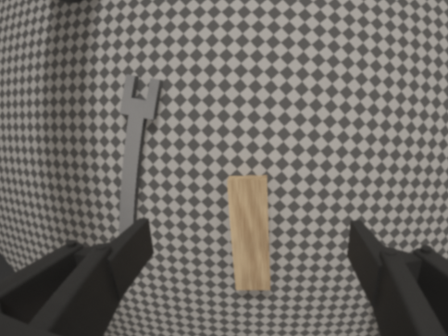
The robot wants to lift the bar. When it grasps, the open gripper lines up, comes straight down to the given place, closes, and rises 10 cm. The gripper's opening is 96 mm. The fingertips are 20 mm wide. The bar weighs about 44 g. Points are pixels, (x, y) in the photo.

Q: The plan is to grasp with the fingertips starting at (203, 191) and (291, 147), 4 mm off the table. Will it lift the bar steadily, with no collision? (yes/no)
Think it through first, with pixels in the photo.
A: Way in: clear.
The fingers overlap it by 12 mm from their tips.
They only catch its edge, so the first finger pushes it aside.
Answer: no
